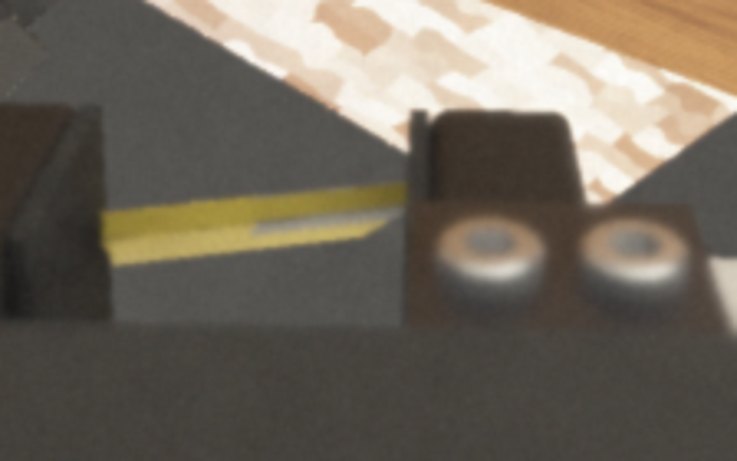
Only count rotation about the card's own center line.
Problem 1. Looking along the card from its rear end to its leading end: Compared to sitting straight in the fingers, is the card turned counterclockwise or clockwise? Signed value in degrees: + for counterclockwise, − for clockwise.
8
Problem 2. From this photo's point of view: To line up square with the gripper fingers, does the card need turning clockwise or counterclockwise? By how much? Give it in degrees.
8° clockwise
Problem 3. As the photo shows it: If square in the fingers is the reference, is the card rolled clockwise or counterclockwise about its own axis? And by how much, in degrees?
8° counterclockwise
